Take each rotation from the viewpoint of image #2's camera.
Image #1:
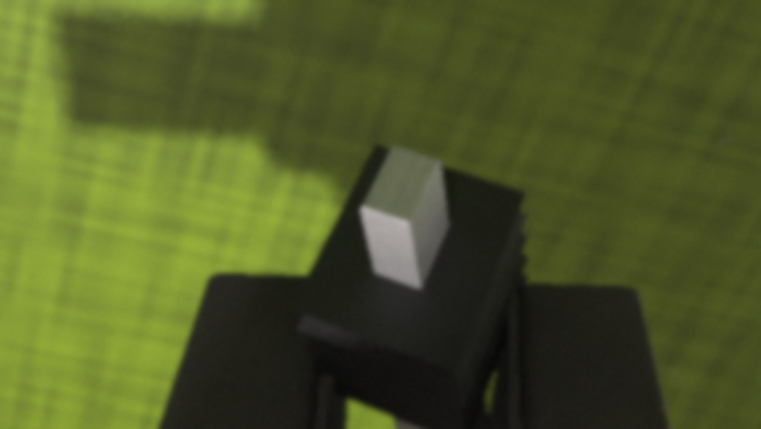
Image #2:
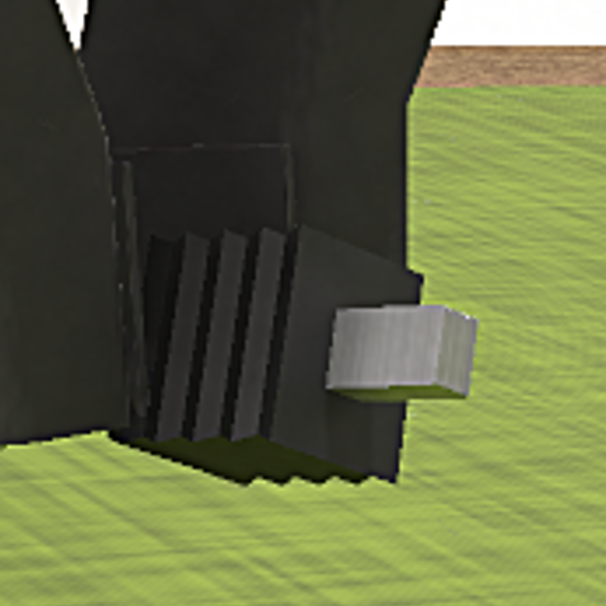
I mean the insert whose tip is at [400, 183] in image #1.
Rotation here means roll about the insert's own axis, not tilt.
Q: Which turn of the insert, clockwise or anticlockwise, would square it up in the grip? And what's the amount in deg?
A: 21° anticlockwise
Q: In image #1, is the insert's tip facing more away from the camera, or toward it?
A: Toward
